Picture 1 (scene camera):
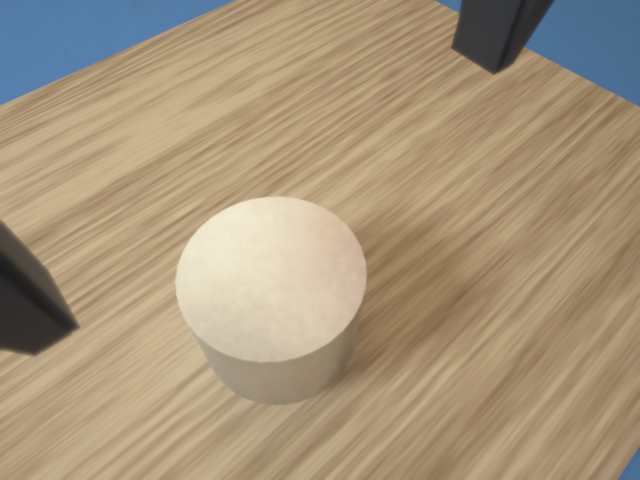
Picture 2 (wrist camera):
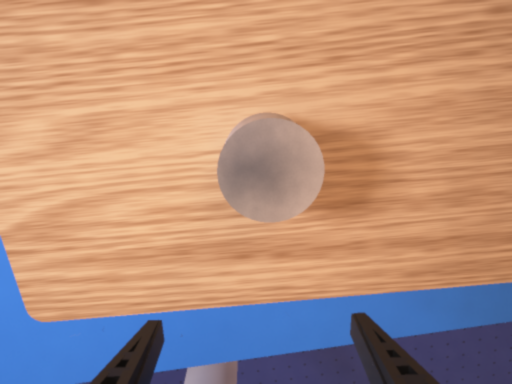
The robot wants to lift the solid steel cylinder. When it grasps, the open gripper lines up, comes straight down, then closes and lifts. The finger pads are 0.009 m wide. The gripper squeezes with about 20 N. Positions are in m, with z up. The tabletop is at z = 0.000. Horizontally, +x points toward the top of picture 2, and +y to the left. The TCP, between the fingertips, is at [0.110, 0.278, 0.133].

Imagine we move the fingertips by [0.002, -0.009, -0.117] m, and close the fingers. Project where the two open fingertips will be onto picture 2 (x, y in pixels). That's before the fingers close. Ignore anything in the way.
[217, 210] and [314, 207]

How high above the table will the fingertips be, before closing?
0.016 m

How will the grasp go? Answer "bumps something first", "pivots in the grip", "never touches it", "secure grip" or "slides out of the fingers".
slides out of the fingers

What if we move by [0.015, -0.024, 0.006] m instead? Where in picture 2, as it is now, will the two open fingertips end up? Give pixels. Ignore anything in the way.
[229, 303] and [432, 296]

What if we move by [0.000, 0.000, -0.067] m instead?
[193, 245] and [315, 241]

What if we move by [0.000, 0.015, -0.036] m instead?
[150, 276] and [295, 271]

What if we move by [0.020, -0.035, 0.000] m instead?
[261, 280] and [456, 274]

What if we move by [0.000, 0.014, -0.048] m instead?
[159, 262] and [294, 258]

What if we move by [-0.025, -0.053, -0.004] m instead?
[307, 375] and [476, 369]
